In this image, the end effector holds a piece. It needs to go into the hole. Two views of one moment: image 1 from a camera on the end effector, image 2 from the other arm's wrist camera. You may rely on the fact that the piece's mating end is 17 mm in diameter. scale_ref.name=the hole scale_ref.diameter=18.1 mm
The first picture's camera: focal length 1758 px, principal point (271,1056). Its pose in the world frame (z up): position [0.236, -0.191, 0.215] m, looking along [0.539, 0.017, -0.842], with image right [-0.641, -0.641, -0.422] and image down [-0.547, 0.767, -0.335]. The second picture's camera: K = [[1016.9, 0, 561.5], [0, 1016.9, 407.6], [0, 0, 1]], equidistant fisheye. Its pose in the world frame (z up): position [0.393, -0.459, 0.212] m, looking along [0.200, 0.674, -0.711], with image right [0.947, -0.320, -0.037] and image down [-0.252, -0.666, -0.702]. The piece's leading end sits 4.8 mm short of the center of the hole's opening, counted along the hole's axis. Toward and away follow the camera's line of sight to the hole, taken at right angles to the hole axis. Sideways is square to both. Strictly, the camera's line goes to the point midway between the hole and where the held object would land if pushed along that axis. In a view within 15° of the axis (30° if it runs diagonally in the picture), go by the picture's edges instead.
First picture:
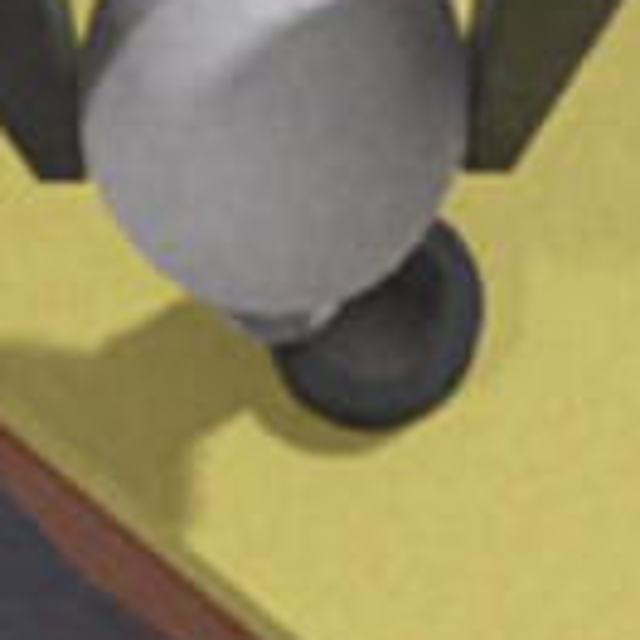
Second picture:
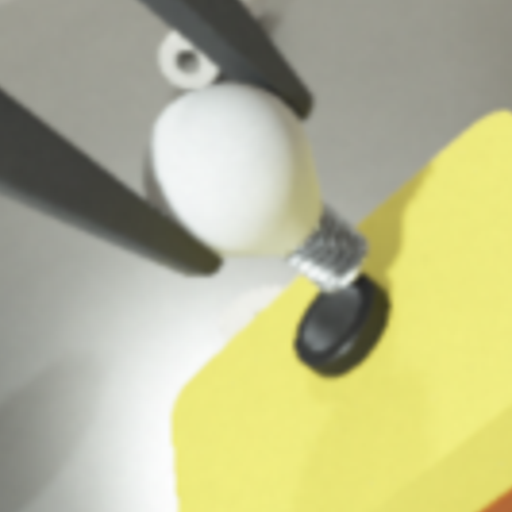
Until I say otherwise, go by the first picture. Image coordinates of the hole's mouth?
(375,304)
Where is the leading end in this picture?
(276,275)
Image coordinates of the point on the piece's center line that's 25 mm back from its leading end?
(274,173)
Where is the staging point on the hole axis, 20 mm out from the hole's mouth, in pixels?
(384,229)
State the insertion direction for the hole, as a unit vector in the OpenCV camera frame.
[0.01, -0.01, 1.00]
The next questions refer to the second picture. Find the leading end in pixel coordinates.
(344,264)
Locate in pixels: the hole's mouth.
(331,317)
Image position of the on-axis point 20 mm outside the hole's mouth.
(272,273)
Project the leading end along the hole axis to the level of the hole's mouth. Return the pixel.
(357,274)
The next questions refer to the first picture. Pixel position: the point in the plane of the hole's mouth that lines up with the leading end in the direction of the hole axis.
(276,292)
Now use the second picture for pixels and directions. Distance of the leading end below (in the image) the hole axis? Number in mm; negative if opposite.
-12.0
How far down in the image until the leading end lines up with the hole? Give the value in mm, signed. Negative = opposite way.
12.0
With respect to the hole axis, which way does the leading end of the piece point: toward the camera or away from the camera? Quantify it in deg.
0°
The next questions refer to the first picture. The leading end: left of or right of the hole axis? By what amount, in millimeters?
left, 12.2 mm
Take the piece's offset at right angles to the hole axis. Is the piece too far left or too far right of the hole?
left
